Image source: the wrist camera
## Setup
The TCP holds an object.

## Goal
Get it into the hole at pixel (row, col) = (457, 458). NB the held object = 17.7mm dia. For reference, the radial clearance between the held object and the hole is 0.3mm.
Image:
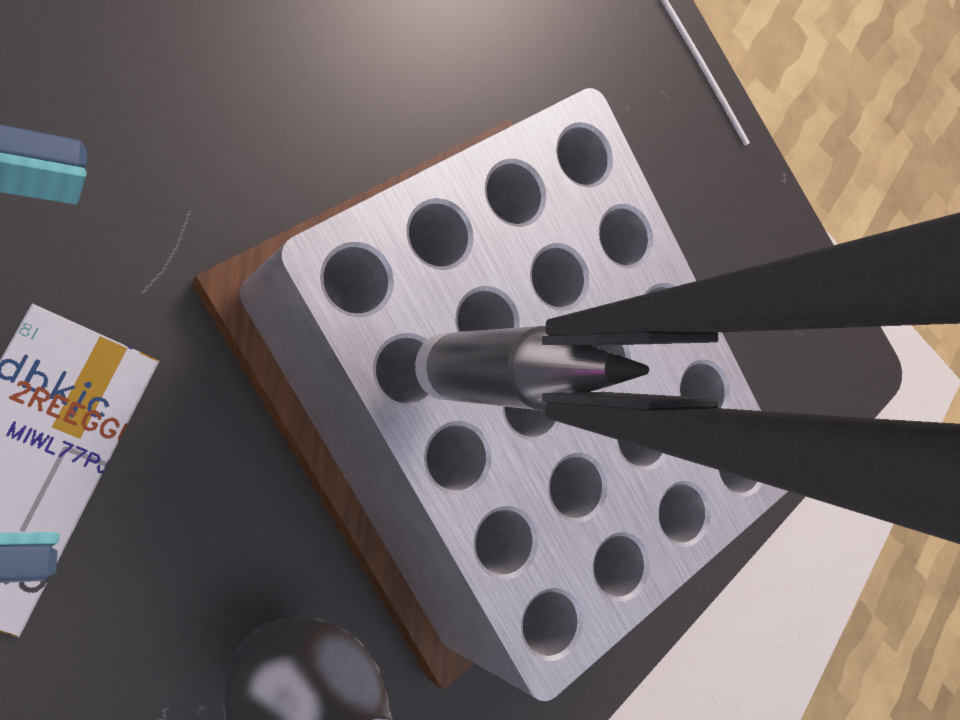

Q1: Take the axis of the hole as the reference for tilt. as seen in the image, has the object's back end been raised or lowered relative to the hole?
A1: it's been lowered.

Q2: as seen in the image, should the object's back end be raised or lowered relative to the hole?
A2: it should be raised.

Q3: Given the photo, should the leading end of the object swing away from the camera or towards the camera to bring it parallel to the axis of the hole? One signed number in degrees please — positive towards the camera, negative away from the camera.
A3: -1

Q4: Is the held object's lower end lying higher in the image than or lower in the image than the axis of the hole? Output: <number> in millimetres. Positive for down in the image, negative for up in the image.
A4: -25.0

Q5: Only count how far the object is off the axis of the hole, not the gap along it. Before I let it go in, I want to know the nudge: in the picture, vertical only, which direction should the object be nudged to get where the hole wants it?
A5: Down

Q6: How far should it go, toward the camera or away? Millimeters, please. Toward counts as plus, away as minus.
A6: -8.6 mm

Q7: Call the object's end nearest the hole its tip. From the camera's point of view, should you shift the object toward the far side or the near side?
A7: The far side

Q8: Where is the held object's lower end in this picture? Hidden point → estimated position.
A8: (445, 366)

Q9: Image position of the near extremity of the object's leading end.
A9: (417, 367)

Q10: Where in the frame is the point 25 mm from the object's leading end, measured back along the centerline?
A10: (487, 367)

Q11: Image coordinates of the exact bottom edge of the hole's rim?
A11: (460, 490)

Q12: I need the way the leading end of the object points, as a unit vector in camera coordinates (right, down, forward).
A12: [-0.44, 0.00, 0.90]

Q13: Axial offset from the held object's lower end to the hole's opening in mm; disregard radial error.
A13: 14.3 mm

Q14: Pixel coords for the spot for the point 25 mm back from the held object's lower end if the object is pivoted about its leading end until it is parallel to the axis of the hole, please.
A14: (485, 358)

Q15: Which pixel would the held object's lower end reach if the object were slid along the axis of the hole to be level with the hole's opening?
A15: (425, 370)
